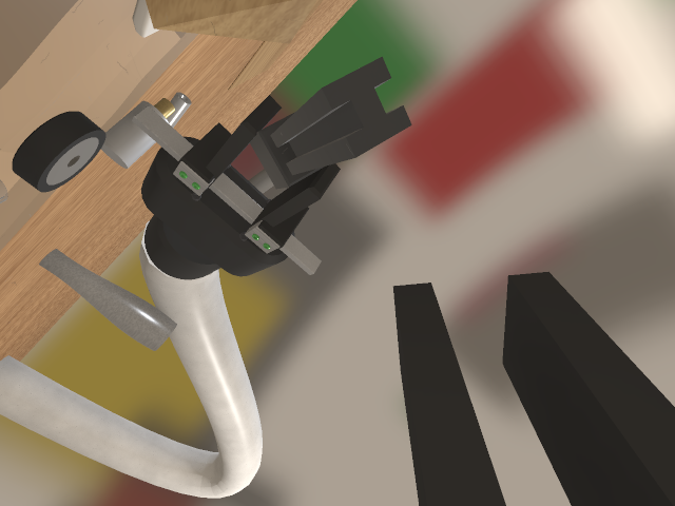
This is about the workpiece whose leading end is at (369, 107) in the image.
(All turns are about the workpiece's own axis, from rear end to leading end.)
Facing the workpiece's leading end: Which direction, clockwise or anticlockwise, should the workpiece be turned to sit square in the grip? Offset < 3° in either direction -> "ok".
anticlockwise
